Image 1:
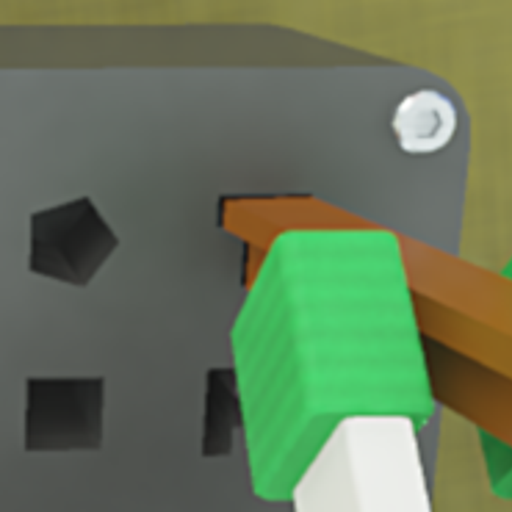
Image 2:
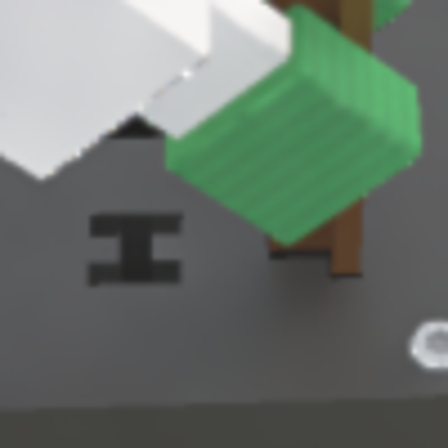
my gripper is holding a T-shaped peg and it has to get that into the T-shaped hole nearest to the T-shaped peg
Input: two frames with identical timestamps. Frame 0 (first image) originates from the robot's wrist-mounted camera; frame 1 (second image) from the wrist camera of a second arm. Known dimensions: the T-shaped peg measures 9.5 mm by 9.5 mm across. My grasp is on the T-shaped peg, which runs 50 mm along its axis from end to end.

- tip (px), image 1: (264, 243)
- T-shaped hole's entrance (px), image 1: (262, 241)
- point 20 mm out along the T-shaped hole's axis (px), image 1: (326, 292)
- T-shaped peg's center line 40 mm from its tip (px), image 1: (494, 360)
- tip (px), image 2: (314, 236)
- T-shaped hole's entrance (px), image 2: (313, 243)
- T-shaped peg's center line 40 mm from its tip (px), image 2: (319, 13)
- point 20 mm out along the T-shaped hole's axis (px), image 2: (314, 115)
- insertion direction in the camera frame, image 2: [-0.04, 0.69, 0.72]
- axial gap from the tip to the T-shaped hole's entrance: 0.001 m
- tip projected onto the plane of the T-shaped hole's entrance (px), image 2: (314, 242)
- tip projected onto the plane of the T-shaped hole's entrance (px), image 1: (261, 240)

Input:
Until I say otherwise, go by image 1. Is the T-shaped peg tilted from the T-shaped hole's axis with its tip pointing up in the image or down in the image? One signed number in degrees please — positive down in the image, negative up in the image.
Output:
0

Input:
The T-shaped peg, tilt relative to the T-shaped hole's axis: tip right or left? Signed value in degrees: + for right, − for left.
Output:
-9

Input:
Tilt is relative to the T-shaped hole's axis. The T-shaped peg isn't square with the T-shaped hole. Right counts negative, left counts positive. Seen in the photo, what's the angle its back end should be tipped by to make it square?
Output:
9°

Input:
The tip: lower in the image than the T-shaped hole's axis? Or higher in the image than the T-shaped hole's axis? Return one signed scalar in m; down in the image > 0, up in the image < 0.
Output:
0.000

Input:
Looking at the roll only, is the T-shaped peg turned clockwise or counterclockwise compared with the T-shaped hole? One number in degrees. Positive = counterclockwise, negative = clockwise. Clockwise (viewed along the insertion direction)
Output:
0
